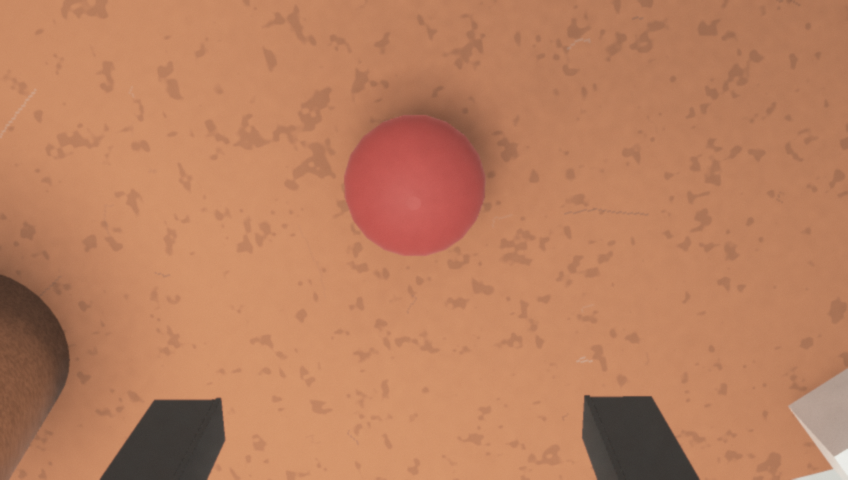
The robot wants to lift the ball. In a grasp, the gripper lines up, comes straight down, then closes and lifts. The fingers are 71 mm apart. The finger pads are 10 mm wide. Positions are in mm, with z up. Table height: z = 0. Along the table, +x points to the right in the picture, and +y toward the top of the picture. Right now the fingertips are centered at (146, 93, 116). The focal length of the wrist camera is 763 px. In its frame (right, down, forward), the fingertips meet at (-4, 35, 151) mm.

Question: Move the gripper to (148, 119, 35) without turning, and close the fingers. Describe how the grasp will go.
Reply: It slips out of the fingers as they lift.

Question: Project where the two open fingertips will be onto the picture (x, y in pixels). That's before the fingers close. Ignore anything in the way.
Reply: (293, 195) and (539, 193)

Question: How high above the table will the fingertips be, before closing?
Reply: 35 mm
